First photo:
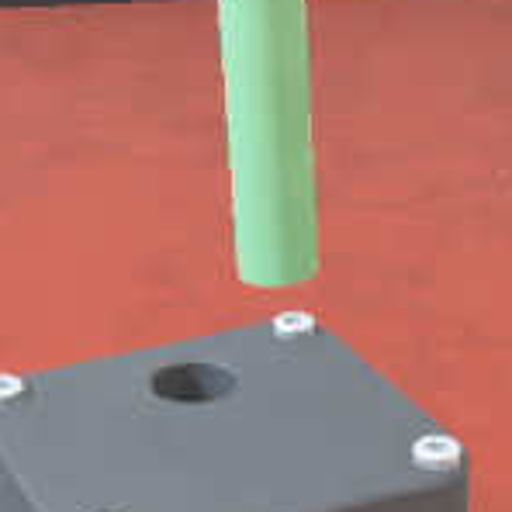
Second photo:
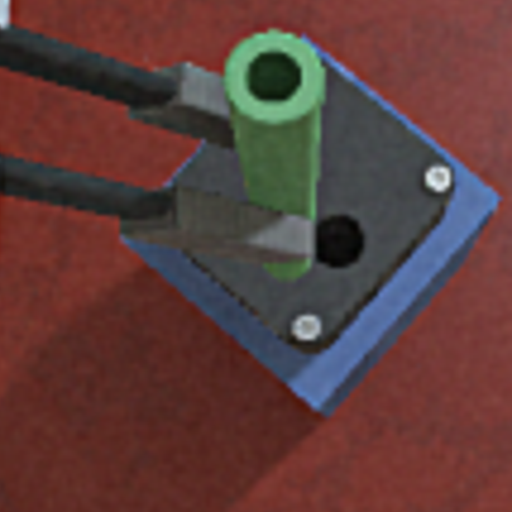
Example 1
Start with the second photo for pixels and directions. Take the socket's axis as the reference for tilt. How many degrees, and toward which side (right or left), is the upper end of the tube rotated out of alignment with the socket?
3.0° to the right
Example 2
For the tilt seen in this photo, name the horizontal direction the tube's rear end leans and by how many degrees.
Right, 3.0°
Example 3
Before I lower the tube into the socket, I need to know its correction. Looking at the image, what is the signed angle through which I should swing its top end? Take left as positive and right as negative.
3.0°
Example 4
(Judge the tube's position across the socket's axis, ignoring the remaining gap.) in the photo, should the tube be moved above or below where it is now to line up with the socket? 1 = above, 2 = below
1
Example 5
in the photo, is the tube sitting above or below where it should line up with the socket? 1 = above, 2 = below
2
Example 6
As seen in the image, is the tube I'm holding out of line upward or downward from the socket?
downward
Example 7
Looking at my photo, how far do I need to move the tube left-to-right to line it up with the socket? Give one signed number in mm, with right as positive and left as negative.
+11 mm
